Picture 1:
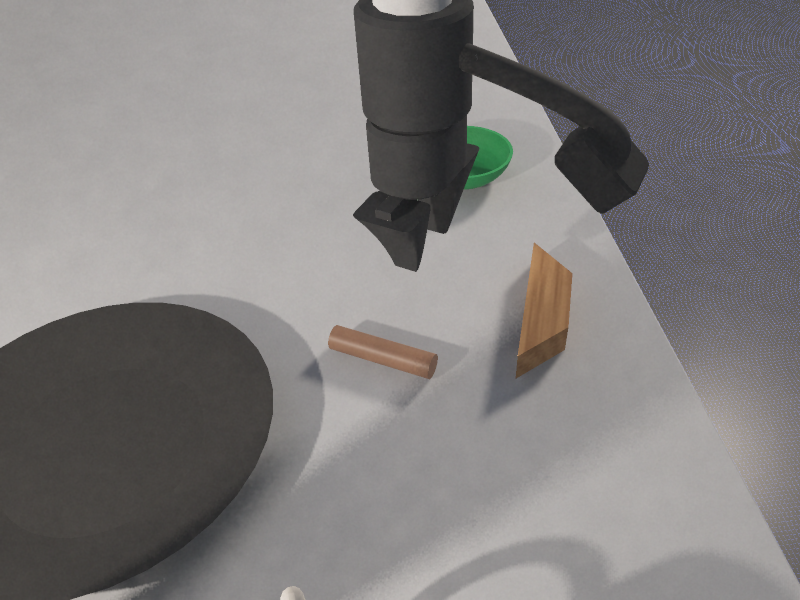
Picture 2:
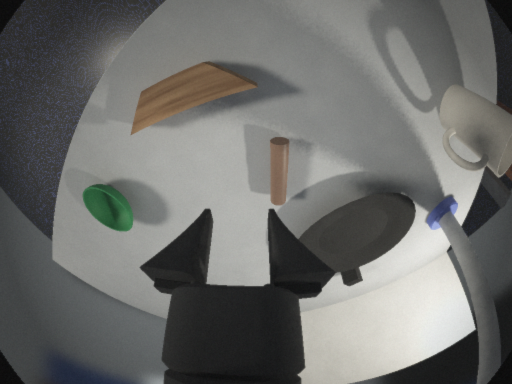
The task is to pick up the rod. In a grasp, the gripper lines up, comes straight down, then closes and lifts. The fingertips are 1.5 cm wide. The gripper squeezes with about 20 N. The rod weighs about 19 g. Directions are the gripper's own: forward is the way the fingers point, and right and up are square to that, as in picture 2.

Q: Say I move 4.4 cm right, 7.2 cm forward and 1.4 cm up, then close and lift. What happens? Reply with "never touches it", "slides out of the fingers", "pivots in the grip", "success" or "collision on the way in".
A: success

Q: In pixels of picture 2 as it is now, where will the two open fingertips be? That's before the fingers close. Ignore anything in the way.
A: (267, 149) and (307, 150)

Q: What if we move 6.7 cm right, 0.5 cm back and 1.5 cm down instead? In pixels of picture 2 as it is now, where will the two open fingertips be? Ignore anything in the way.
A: (299, 232) and (345, 229)

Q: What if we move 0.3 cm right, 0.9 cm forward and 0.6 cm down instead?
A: (218, 211) and (270, 211)

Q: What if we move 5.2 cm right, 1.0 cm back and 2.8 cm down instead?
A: (279, 247) and (327, 244)

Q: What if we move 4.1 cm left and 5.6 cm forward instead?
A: (181, 171) and (221, 170)

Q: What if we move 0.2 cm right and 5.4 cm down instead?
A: (223, 251) and (266, 252)

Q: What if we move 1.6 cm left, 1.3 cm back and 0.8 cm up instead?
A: (184, 220) and (245, 222)

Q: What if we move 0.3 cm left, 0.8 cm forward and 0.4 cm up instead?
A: (209, 203) and (264, 203)

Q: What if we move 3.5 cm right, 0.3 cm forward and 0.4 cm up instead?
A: (259, 209) and (314, 208)
